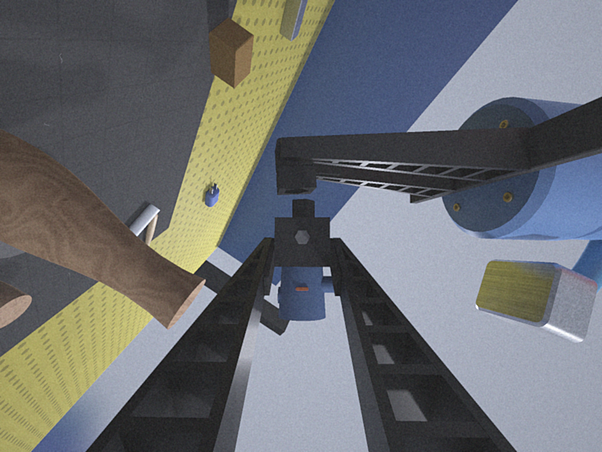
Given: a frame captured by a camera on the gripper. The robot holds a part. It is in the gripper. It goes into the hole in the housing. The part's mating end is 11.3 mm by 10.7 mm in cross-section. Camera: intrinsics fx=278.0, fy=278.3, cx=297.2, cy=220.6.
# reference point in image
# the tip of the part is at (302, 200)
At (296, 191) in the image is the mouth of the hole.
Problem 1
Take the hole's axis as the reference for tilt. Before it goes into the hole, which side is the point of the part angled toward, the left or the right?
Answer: It's angled toward the right.
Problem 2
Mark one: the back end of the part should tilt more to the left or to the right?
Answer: right
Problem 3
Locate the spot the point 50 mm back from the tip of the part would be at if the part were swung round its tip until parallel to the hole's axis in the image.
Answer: (309, 307)
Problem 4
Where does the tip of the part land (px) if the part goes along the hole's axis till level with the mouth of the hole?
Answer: (301, 191)
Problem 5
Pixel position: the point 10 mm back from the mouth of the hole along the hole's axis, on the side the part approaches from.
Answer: (297, 212)
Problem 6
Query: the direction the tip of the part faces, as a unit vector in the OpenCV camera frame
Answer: [0.01, -1.00, 0.10]
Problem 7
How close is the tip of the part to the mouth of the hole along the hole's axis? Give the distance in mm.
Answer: 5 mm
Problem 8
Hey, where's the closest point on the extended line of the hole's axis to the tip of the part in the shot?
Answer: (296, 201)
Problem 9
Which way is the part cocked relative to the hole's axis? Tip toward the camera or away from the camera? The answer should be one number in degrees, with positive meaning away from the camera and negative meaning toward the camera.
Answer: 1
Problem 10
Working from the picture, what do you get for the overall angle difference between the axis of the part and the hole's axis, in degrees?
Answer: 4°
